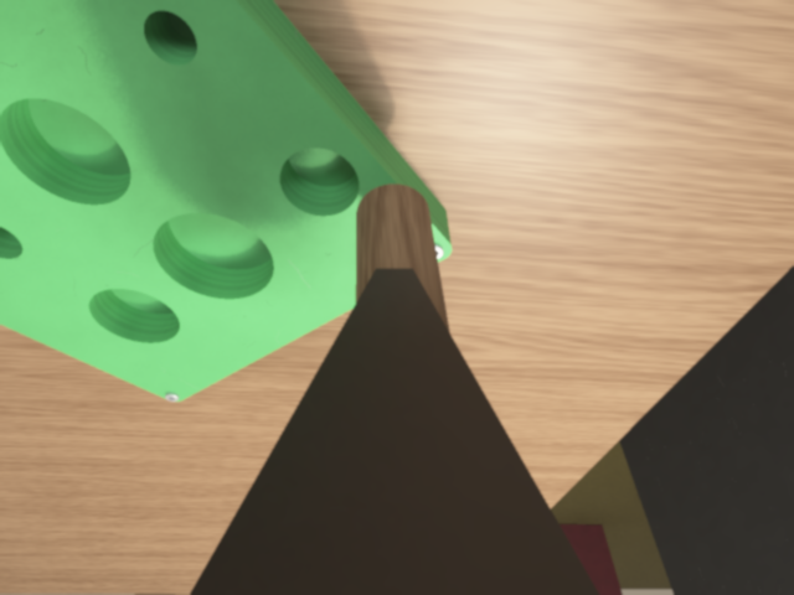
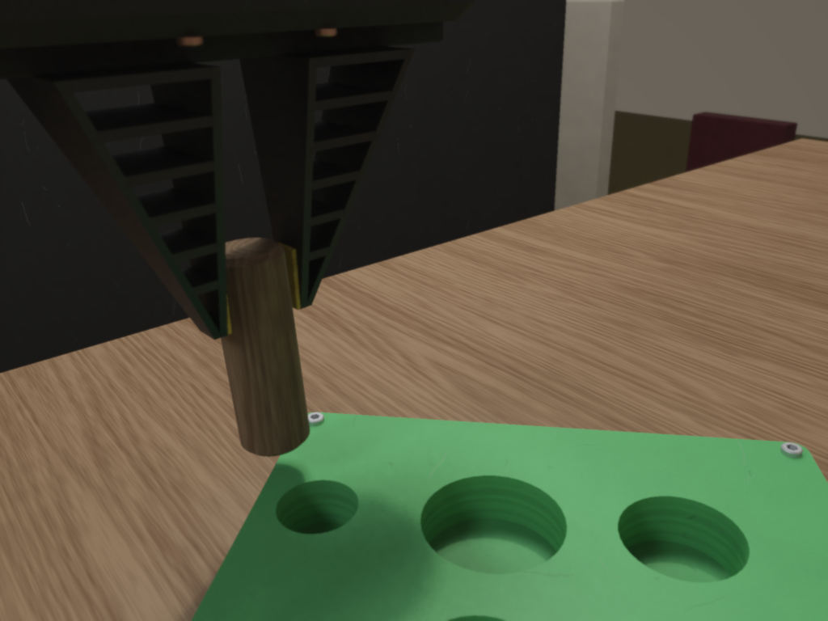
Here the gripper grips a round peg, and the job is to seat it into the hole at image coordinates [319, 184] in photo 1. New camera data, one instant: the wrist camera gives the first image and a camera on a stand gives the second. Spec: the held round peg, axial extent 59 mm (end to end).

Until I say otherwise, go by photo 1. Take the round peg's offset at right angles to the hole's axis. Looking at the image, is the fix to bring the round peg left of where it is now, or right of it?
The fix is to bring it left.
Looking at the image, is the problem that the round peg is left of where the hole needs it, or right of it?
It's right of it.
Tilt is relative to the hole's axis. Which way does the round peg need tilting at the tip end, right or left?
Right
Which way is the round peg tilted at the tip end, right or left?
Left
